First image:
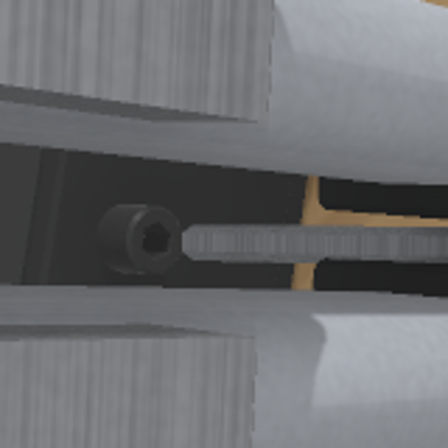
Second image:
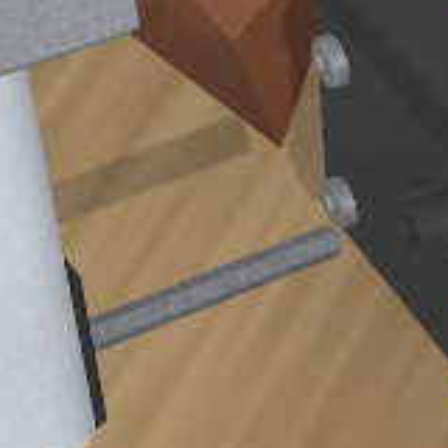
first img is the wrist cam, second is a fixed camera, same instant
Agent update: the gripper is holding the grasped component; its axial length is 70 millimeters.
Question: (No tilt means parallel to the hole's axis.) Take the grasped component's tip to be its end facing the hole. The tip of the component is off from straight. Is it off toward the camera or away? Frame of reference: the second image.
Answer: away
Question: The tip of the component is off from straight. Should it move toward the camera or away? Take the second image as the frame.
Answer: toward
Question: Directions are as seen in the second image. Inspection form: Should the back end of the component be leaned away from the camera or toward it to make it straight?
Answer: The back end should be leaned 2° away from the camera.
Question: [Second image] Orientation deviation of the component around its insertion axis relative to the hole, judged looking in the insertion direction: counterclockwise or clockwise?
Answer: counterclockwise
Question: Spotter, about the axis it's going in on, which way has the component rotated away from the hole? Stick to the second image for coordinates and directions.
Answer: Counterclockwise
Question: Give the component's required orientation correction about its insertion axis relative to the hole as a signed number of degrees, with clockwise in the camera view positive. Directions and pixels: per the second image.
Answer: 8°
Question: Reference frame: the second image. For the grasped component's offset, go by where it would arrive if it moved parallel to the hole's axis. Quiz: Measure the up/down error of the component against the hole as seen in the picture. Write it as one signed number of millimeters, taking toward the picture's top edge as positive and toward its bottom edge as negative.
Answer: +1.9 mm
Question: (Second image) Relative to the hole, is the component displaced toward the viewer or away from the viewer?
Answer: Toward the viewer
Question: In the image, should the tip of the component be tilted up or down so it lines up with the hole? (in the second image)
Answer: down
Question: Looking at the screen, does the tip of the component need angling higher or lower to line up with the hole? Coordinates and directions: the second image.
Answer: Lower
